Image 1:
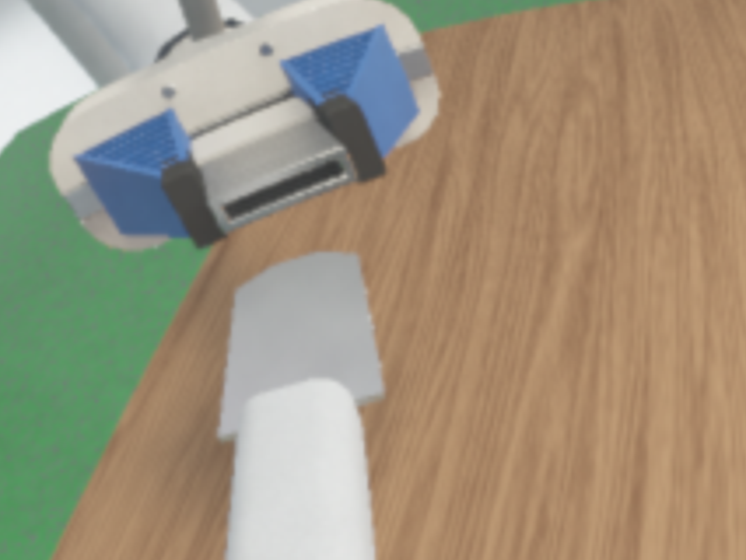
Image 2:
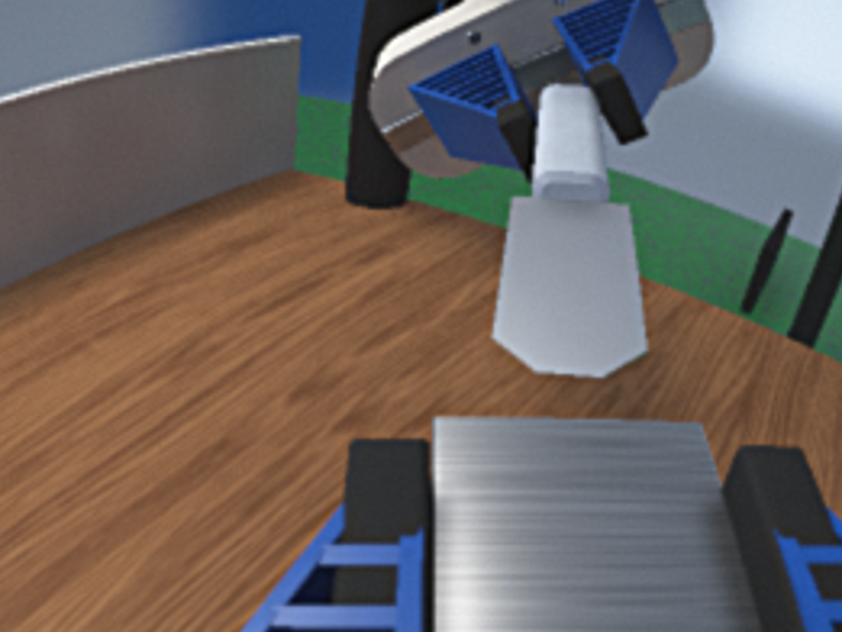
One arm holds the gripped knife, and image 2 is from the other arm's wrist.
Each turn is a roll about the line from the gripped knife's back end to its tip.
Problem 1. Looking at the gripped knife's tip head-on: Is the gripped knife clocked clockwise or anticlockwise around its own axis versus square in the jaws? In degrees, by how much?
clockwise, 26.9°
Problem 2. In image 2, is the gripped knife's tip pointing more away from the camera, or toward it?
toward
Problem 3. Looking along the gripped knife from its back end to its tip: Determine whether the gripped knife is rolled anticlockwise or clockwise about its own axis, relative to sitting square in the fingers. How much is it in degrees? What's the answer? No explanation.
anticlockwise, 26.9°
